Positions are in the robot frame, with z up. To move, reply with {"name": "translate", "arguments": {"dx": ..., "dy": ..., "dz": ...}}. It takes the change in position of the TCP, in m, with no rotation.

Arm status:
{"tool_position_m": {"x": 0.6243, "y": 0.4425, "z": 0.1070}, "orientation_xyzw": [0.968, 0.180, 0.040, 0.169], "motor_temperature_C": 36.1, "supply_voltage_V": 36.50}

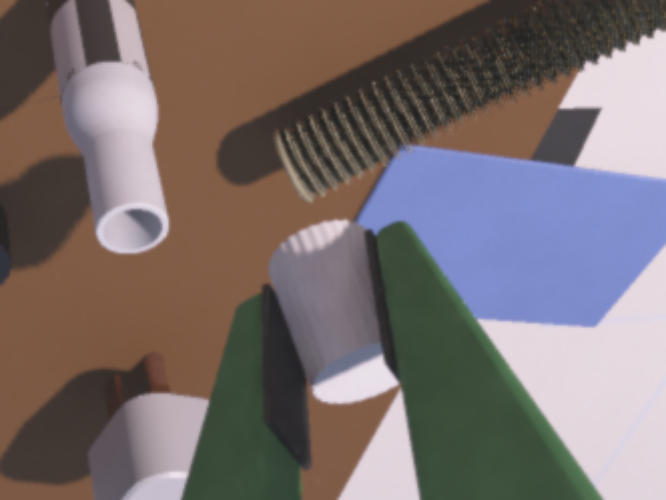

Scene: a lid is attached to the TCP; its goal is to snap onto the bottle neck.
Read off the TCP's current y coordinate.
0.4425
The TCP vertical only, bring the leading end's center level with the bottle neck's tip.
{"name": "translate", "arguments": {"dx": 0.0000, "dy": 0.0000, "dz": -0.0027}}
